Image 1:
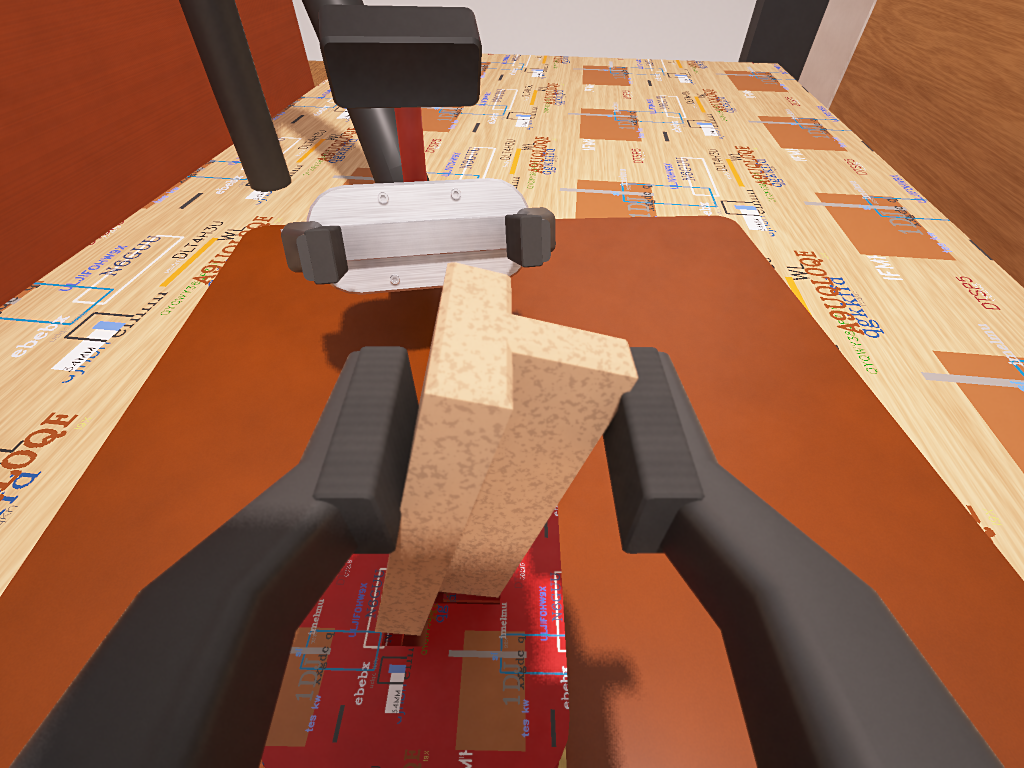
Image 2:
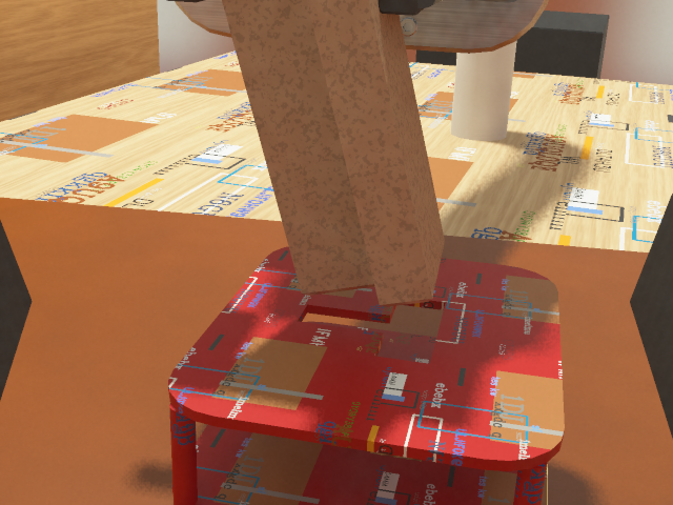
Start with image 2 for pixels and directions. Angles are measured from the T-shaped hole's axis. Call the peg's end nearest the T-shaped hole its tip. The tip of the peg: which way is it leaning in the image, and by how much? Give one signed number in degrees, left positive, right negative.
-15°
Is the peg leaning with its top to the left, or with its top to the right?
Top to the left
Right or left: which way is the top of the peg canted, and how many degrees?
Left, 15 degrees
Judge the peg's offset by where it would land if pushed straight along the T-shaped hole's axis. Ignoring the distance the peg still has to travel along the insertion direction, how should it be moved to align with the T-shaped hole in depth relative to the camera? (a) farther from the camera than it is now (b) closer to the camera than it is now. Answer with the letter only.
b
